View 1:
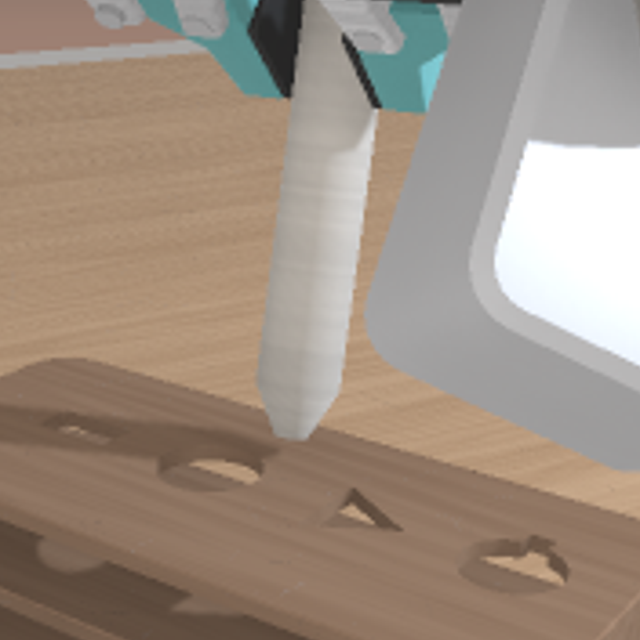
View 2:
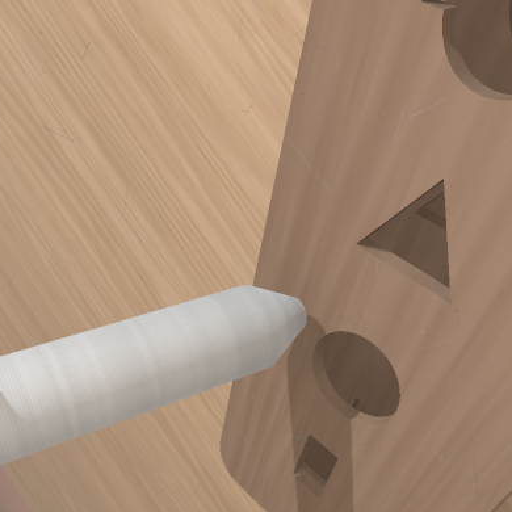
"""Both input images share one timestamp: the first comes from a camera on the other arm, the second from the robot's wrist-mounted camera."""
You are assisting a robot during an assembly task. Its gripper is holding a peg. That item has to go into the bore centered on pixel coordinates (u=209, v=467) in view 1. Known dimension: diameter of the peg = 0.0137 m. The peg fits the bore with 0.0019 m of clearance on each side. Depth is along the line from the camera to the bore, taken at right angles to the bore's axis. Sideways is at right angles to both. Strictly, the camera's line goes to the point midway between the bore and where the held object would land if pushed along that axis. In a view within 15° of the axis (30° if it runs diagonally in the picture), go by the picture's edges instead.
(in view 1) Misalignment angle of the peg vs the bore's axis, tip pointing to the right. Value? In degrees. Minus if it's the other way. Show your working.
Tip at (291, 435)
50 mm back along its center line: (331, 129)
If it were straight, that would be at (297, 134)
The difference has a component of 36.7 px to the right
At about 6.47 px/mm, that's 36.7 / 6.47 = 5.7 mm
Its rear end leans asin(5.7 / 50) = 7° that way, so its tip points to the left
Final answer: -7
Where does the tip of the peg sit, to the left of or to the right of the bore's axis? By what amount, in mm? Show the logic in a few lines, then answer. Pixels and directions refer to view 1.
Tip at (291, 435), bore at (209, 467)
Gap along the axis ≈ 3.2 mm
Pushed straight in, it lands at (290, 453)
Its miss has a component of 81.1 px to the right
Scale that way ≈ 6.21 px/mm
Offset = 81.1 / 6.21 = 13.1 mm
Final answer: Right, 13.1 mm
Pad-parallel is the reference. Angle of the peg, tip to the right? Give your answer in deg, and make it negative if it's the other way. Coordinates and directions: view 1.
0
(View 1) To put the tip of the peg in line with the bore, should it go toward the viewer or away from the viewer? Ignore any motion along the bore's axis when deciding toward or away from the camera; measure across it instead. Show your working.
View 1: tip at (291, 435), bore at (209, 467)
View 2: tip at (296, 313), bore at (353, 379)
Let g be the gap along the axis, d the offset away from view 1's camera, and s the offset to the right in view 1
s ≈ 13.1 mm
In view 1 it looks 5.2 mm out along the axis: 0.9 g + 0.43 d - 0.01 s = 5.2
In view 2 it looks -14.1 mm across the axis (down is positive): -0.56 d - 0.83 s = -14.1
Solving: g = 3.2 mm, d = 5.8 mm
Final answer: Toward
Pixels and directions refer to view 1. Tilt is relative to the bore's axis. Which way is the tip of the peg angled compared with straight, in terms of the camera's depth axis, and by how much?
Toward the camera, 12°
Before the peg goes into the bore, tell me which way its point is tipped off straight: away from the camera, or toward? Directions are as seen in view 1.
Toward
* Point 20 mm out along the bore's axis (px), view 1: (209, 351)
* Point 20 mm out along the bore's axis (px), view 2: (272, 439)
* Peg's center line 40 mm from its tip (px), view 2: (58, 391)
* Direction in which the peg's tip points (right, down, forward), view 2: [0.87, -0.32, 0.36]
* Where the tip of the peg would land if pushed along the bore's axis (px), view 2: (309, 305)
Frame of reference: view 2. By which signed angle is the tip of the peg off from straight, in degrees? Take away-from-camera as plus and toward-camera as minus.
-8°
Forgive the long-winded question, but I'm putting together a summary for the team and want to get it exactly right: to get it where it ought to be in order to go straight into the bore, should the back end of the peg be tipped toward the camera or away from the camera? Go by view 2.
Toward
